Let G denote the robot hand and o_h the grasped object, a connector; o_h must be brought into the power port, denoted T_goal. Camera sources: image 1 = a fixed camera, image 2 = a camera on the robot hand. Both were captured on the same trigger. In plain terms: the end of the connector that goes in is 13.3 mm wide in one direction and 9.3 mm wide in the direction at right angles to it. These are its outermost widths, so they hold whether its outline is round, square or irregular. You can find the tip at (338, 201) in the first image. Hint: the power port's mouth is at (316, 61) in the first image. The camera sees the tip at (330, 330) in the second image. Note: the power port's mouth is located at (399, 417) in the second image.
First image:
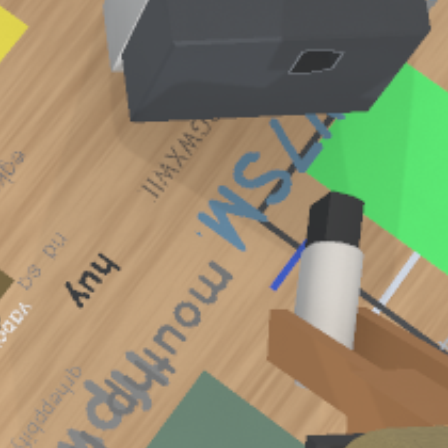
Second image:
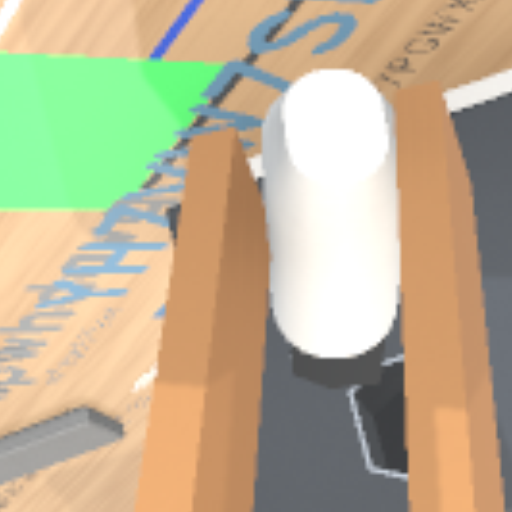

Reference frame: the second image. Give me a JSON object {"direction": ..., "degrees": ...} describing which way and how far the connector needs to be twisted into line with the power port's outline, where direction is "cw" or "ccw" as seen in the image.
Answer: {"direction": "ccw", "degrees": 7.1}

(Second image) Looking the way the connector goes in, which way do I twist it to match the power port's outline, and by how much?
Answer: Counterclockwise, 7.1°

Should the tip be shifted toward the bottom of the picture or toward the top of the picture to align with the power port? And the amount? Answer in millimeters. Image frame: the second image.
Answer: 0.6 mm down

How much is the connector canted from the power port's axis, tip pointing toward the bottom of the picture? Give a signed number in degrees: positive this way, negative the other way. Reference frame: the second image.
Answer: 5.3

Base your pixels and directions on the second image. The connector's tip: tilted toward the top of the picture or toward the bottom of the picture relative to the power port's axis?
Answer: Down
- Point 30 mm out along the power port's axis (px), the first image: (334, 176)
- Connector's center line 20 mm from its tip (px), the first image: (329, 280)
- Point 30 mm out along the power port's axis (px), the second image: (346, 351)
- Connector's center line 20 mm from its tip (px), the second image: (332, 251)
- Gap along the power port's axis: 36.3 mm
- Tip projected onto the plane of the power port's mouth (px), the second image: (395, 413)
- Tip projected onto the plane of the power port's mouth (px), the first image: (316, 62)
